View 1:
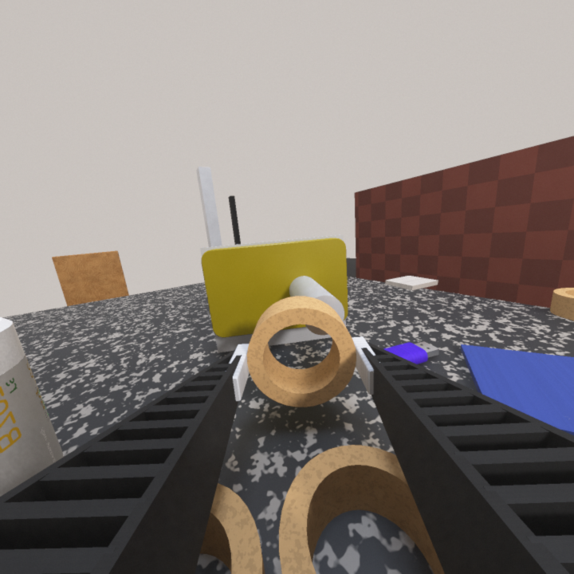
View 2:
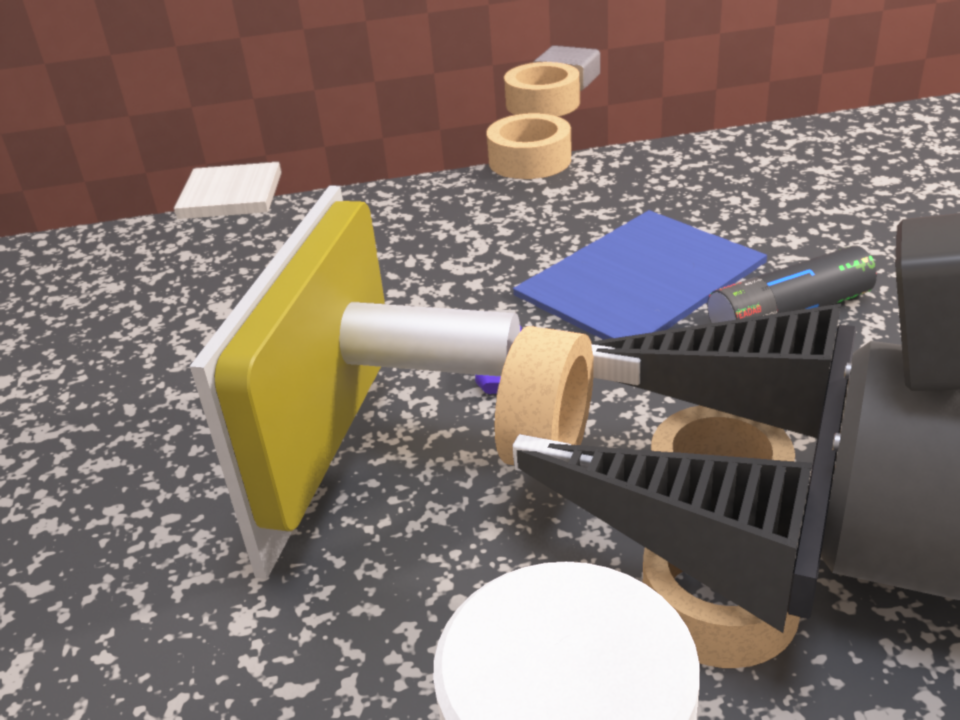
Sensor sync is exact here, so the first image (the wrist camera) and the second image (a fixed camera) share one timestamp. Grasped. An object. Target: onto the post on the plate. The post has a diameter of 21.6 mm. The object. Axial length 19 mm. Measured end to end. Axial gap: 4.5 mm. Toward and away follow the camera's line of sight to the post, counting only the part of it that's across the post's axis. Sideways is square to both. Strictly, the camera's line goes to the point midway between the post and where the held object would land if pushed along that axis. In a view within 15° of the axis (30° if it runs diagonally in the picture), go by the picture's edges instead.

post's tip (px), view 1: (324, 315)
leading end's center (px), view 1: (299, 340)
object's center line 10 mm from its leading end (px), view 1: (300, 350)
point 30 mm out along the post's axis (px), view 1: (345, 341)
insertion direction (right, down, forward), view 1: [-0.12, -0.22, 0.97]
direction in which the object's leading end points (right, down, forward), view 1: [0.02, -0.22, 0.97]
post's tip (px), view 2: (513, 345)
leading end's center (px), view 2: (519, 395)
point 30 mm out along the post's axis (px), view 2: (602, 352)
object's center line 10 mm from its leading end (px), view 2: (548, 400)
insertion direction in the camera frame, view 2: [-0.97, -0.08, 0.23]
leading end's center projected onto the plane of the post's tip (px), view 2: (506, 393)
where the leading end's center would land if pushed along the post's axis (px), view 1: (298, 336)

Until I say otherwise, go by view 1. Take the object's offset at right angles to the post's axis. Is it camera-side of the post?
No.

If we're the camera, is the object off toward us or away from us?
away from us

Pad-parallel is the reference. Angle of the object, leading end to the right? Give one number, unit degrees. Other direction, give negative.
0

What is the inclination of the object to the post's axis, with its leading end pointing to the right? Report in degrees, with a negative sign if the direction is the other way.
7

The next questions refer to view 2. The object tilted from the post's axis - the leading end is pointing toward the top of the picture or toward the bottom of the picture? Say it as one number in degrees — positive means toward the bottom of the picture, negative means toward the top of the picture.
-5

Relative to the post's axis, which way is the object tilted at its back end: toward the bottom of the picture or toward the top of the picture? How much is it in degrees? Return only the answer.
5° down

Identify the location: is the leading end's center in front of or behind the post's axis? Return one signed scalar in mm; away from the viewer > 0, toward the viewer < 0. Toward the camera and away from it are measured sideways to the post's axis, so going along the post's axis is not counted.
-5

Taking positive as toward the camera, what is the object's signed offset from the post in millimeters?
+5 mm
